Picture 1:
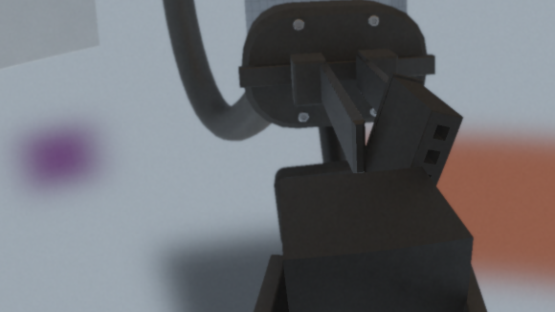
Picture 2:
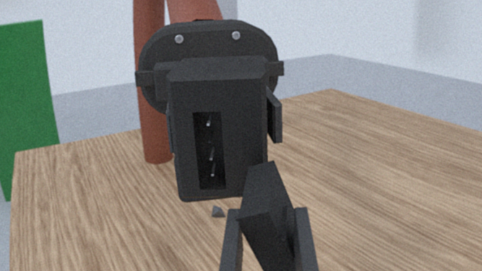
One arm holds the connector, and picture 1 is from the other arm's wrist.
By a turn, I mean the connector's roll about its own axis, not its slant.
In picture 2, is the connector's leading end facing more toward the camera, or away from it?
away

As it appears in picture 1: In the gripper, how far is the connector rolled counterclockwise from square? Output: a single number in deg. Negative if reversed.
-19
